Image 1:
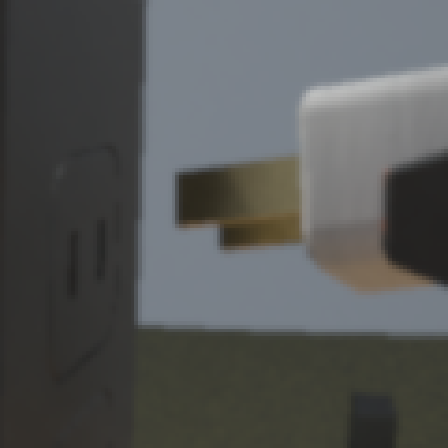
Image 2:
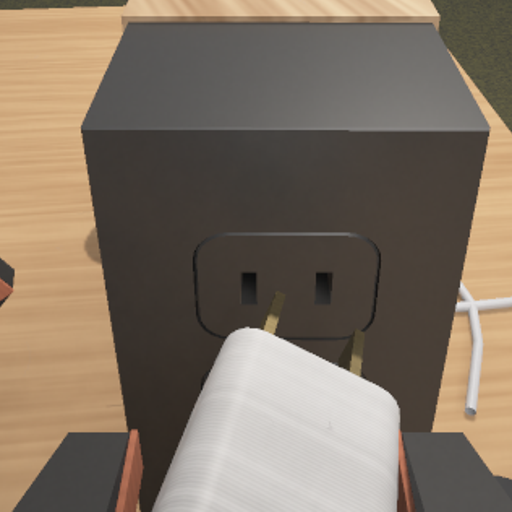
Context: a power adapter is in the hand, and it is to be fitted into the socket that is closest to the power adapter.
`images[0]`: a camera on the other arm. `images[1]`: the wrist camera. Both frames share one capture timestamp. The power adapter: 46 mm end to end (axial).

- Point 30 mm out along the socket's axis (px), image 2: (292, 466)

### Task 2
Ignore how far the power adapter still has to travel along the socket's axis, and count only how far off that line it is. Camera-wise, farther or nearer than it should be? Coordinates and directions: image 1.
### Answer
Farther

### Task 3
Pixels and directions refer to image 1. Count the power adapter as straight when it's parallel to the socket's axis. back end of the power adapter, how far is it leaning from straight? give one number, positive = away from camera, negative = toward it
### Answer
-14.0°

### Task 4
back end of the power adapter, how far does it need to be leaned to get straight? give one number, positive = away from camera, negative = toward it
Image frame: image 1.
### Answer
+14.0°
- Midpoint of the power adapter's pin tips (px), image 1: (198, 213)
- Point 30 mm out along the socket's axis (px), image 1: (348, 271)
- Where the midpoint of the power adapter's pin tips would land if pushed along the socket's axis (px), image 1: (96, 208)
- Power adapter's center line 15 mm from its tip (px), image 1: (322, 198)
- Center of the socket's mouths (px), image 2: (286, 289)
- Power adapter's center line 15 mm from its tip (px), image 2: (295, 402)
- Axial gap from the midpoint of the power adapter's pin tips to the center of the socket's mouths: 12.2 mm
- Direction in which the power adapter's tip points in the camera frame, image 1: [-0.87, 0.17, 0.46]

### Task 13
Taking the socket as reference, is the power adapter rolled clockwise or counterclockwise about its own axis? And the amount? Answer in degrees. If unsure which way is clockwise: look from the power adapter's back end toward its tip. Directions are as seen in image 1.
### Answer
20.2° clockwise

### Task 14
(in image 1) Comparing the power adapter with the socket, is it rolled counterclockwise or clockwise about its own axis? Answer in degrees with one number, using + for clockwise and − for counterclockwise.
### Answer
20.2
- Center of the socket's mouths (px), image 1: (87, 257)
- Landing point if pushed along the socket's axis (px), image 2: (308, 265)
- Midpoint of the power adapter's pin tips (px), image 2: (312, 325)

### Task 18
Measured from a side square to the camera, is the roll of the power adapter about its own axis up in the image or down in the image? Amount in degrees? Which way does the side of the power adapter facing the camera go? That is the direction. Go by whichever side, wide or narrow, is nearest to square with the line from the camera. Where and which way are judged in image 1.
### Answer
15.8° up

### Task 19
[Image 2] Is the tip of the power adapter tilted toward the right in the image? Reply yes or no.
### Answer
yes

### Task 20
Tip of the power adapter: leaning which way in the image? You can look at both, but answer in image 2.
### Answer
Right

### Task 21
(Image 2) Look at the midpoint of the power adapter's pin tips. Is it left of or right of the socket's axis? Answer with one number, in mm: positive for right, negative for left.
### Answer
3.9
